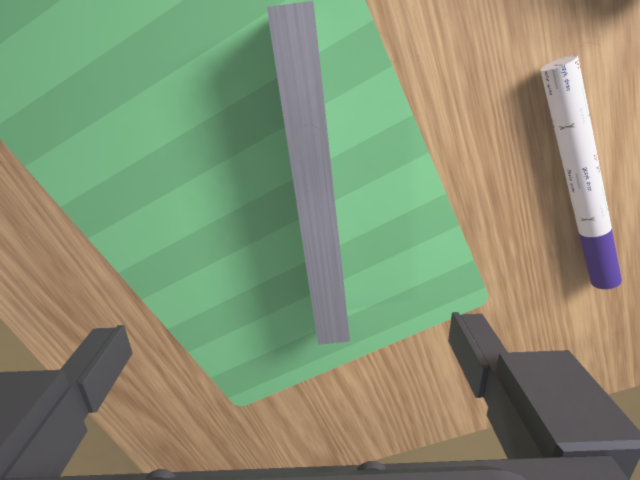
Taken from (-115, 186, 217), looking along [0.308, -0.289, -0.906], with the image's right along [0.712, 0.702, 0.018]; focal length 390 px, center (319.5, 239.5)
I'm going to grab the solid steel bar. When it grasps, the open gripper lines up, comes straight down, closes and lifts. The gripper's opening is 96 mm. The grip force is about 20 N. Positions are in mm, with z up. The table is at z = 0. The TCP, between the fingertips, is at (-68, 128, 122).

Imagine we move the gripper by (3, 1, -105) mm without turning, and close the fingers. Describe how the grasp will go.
It's held firmly, and lifts cleanly.
